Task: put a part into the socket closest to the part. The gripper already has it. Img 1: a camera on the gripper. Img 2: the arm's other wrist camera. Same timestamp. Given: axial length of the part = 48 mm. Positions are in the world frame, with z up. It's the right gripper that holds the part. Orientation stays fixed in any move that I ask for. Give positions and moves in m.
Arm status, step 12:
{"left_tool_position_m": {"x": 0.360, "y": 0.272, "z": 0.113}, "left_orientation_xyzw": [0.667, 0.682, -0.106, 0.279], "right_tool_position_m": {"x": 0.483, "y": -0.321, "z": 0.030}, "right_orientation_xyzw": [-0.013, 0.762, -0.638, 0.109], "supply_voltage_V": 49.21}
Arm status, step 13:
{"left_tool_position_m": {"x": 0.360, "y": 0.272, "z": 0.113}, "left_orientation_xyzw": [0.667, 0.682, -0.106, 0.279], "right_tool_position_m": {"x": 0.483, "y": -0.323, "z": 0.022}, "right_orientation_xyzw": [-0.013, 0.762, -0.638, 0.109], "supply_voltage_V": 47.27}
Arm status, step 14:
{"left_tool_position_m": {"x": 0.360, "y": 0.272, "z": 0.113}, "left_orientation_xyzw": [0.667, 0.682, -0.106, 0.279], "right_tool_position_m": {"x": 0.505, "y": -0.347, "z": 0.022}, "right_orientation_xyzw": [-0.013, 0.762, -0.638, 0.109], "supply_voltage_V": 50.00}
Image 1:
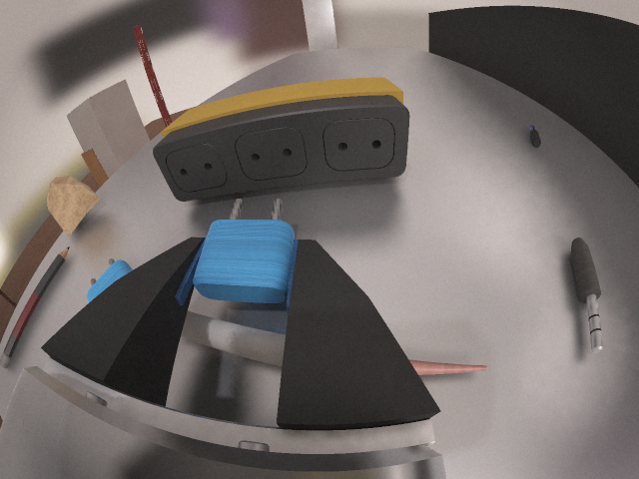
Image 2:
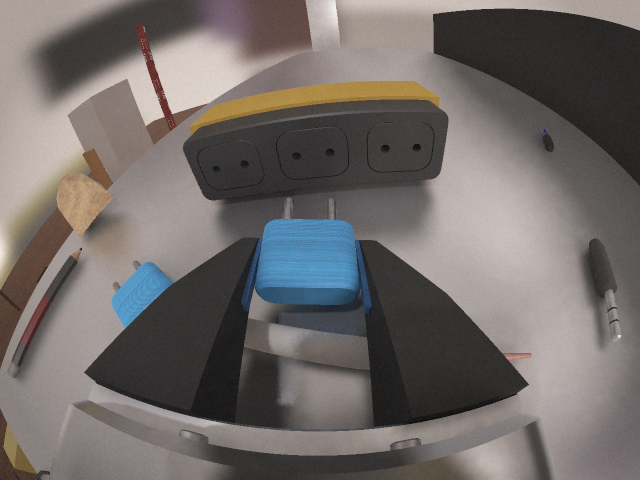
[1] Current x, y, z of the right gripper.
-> {"x": 0.505, "y": -0.347, "z": 0.022}
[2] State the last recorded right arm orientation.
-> [-0.013, 0.762, -0.638, 0.109]
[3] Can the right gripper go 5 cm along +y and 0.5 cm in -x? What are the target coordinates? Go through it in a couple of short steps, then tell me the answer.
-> Now at {"x": 0.505, "y": -0.347, "z": 0.022}
Move by {"x": -0.005, "y": 0.050, "z": 0.000}
x: 0.505 - 0.005 = 0.500
y: -0.347 + 0.050 = -0.297
z: 0.022 + 0.000 = 0.022
=> {"x": 0.500, "y": -0.297, "z": 0.022}
